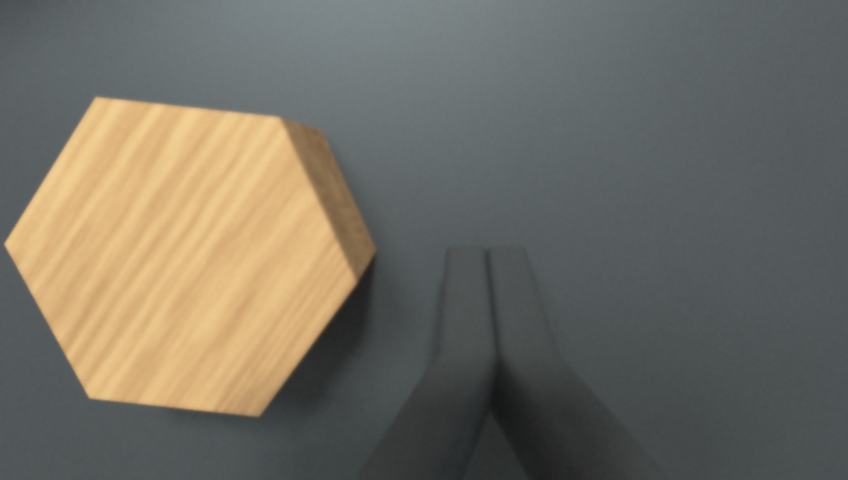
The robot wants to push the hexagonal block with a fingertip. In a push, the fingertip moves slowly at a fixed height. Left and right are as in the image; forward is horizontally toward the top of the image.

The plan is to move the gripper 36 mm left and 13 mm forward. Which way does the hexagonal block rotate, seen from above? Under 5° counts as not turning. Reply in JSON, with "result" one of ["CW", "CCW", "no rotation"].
{"result": "CCW"}
